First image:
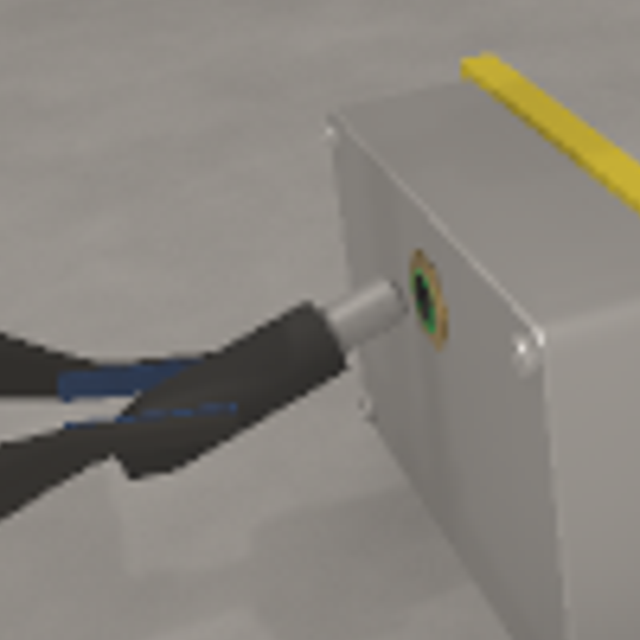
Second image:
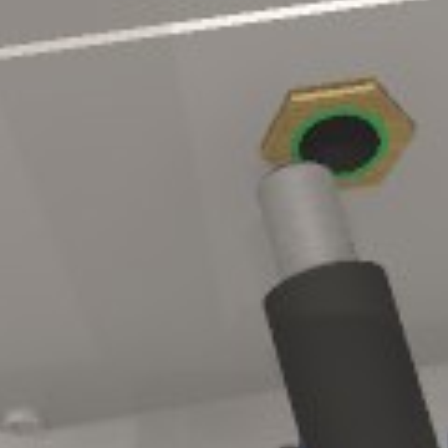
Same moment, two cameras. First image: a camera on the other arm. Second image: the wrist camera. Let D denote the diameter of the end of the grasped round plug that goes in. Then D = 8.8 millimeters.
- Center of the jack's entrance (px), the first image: (424, 300)
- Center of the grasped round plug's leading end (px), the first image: (398, 294)
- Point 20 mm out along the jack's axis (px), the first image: (308, 331)
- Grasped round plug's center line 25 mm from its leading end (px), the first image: (268, 369)
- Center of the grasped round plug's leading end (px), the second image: (292, 175)
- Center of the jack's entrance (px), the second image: (339, 145)
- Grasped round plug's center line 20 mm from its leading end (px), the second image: (340, 341)
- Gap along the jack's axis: 2.7 mm
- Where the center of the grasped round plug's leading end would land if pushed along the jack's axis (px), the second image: (288, 156)
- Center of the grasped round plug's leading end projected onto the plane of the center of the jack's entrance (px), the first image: (413, 290)
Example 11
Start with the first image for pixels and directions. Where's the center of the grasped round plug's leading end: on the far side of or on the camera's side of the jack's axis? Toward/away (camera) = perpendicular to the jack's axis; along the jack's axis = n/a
Far side
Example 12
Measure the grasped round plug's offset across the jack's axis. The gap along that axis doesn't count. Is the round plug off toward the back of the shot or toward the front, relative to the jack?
Toward the back
